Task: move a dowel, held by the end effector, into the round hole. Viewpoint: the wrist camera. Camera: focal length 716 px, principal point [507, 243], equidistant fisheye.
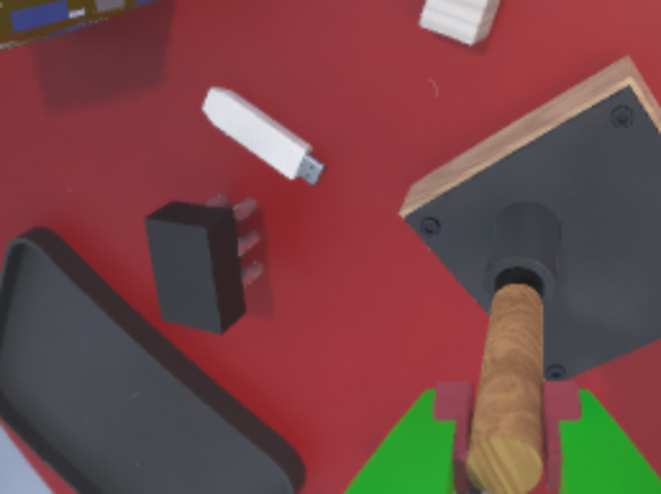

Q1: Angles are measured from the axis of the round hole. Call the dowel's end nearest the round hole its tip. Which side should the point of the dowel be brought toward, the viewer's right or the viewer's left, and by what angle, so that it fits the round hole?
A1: The viewer's right, 2°
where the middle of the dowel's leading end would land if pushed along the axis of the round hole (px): [520, 287]
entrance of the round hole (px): [519, 287]
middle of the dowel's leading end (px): [517, 307]
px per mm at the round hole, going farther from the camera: 3.2
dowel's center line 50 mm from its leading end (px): [507, 423]
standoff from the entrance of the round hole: 7.7 mm
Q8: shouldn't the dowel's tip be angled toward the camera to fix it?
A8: yes
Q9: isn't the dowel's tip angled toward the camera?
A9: no
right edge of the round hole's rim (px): [544, 291]
